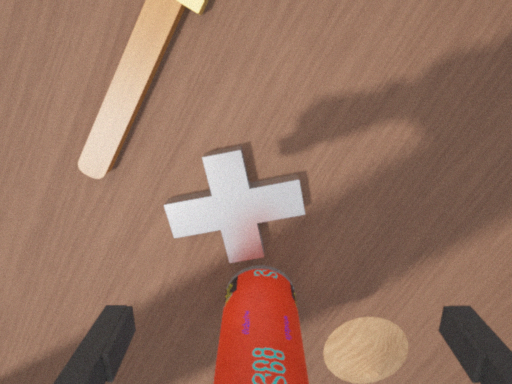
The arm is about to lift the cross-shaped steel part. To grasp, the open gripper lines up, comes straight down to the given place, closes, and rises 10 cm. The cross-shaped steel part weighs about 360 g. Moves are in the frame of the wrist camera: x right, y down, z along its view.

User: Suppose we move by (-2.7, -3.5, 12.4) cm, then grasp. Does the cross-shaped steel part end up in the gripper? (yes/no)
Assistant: yes

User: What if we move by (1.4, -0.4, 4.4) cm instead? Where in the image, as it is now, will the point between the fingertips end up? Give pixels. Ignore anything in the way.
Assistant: (309, 277)

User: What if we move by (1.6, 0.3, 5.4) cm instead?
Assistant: (310, 287)

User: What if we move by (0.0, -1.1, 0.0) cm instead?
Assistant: (287, 285)

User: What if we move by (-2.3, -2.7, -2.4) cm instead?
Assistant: (213, 249)
